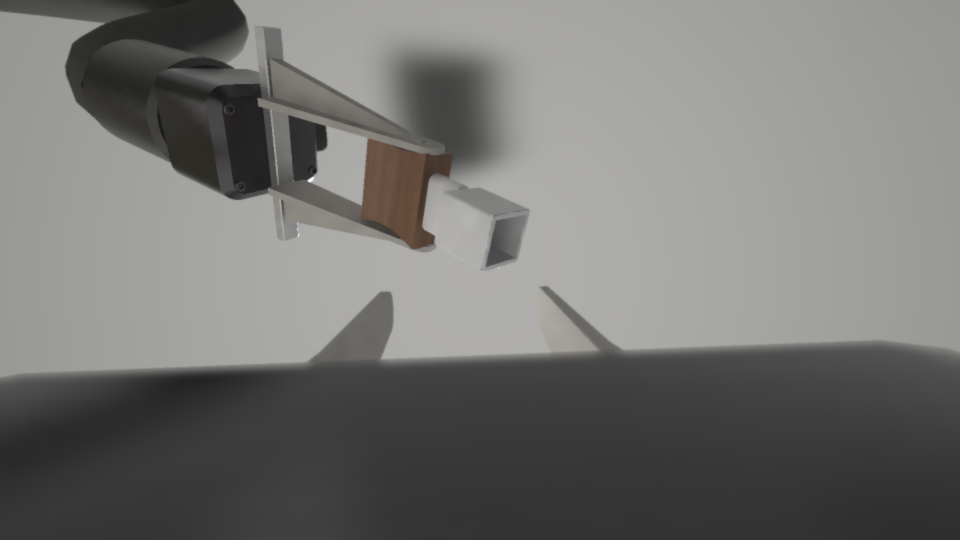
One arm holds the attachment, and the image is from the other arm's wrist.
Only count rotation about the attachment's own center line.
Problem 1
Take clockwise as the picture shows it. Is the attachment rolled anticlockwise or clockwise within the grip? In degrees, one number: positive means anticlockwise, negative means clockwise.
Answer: -5.1
